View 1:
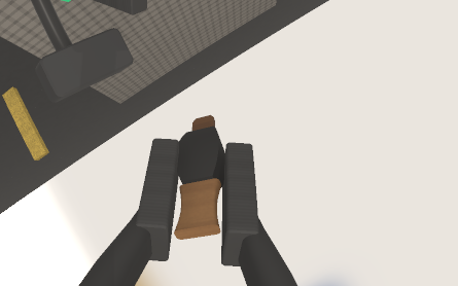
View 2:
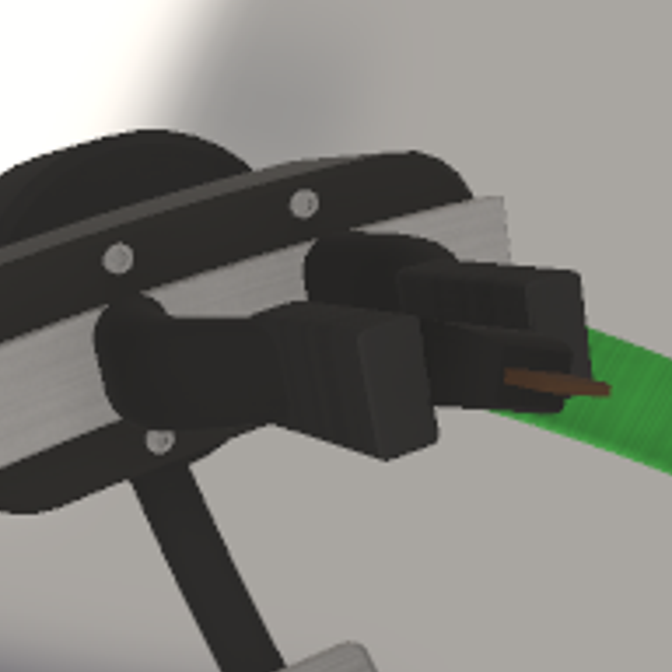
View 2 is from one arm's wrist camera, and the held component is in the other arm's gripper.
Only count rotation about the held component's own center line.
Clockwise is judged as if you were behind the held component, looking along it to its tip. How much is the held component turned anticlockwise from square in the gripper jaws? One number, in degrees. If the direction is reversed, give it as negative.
20
